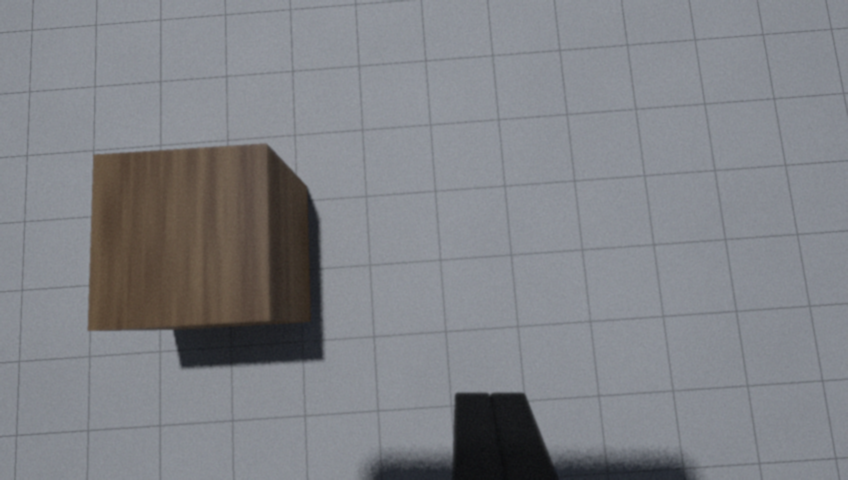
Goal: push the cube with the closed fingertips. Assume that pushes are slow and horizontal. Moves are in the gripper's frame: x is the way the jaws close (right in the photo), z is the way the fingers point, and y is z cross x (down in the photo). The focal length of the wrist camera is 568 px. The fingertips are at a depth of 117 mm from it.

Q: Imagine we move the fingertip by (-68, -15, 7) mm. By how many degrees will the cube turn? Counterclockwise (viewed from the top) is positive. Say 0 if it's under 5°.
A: -11

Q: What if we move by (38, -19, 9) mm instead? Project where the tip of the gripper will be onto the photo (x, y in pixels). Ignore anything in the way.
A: (668, 310)

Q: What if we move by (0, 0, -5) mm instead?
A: (491, 429)
